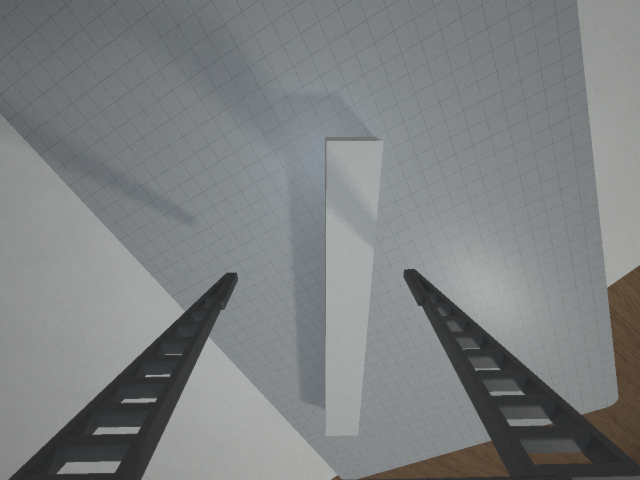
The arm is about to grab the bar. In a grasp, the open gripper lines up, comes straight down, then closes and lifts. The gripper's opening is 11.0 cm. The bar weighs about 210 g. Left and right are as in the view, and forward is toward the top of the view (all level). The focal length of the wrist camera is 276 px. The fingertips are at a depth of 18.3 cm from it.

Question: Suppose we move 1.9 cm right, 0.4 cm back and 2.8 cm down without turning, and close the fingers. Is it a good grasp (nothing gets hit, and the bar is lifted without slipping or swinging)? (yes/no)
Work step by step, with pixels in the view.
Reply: Open fingertips: (273, 260) and (417, 257)
Their height above the table: 0.5 cm
Way in: clear.
The fingers overlap it by 2.2 cm from their tips.
Width at the pads: 3.1 cm
Once gripped, the pads press on it head-on.
Weight: about 210 g
Center of mass: (344, 316), 4.8 cm horizontally from the middle of where it's gripped
The pads can hold that.
Answer: yes

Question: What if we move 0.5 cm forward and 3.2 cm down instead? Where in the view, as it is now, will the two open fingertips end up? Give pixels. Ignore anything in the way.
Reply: (248, 247) and (392, 244)

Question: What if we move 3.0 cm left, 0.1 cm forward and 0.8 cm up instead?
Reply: (186, 282) and (360, 278)
